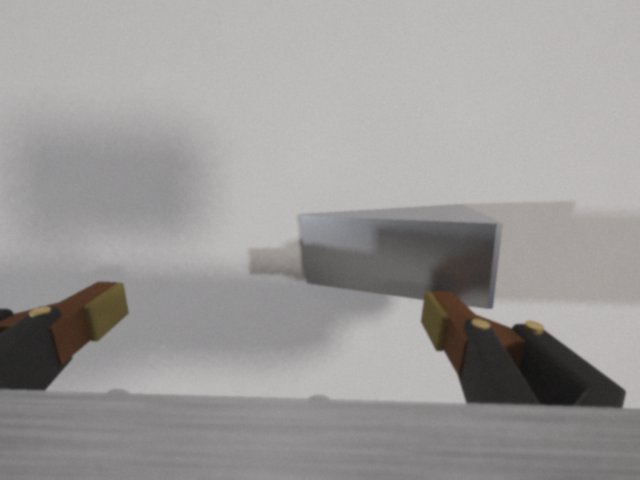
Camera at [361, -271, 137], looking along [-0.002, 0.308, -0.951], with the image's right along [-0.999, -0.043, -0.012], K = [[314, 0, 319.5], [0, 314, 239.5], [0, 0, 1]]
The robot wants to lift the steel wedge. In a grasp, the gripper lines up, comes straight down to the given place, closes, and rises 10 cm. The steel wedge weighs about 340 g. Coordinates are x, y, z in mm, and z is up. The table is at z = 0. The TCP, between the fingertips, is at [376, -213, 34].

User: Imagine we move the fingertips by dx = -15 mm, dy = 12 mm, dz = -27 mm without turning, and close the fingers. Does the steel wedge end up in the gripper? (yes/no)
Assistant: no
